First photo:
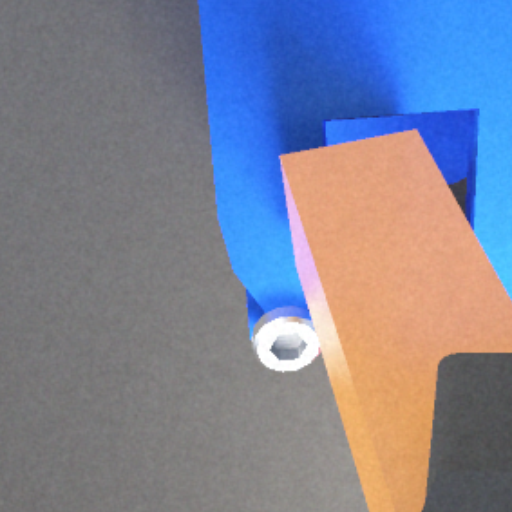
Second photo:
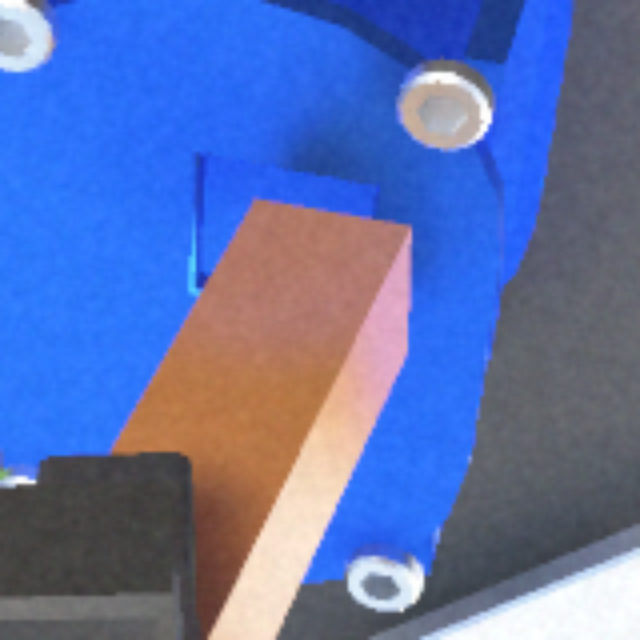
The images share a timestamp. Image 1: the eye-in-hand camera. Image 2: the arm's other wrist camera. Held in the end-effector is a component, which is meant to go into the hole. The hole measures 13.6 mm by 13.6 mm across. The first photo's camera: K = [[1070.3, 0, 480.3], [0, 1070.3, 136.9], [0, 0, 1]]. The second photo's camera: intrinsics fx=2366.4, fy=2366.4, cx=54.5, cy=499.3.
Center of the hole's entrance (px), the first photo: (401, 182)
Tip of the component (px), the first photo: (355, 199)
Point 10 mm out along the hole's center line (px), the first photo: (422, 242)
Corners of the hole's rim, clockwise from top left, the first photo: (325, 122), (475, 111), (470, 236), (330, 250)
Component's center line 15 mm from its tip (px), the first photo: (397, 302)
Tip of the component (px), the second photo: (332, 276)
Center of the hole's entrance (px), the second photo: (281, 241)
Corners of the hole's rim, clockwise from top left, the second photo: (198, 155), (375, 188), (360, 324), (193, 291)
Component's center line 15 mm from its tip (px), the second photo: (268, 400)
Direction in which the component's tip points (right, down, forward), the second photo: [0.38, -0.65, 0.65]
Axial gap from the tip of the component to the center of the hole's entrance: 2.6 mm
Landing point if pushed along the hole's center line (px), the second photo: (340, 255)
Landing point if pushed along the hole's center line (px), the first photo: (351, 184)

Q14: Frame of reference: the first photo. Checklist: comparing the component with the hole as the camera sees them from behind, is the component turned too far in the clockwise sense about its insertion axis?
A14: No

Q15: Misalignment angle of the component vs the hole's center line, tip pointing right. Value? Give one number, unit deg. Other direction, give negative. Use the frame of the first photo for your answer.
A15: -4

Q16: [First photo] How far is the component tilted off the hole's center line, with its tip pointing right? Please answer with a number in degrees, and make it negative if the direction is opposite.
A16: -4

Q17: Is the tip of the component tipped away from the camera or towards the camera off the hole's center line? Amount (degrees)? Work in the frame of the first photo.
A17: 3° towards

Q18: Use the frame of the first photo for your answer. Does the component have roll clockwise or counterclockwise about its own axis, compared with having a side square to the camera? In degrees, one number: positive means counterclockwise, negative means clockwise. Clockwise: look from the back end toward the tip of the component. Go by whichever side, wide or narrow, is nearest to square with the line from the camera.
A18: -13

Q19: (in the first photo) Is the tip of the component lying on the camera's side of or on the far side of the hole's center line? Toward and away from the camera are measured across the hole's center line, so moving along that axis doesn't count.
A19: Camera's side

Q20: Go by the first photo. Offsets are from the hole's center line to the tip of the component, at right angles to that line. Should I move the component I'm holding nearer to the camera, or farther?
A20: I should move it farther.
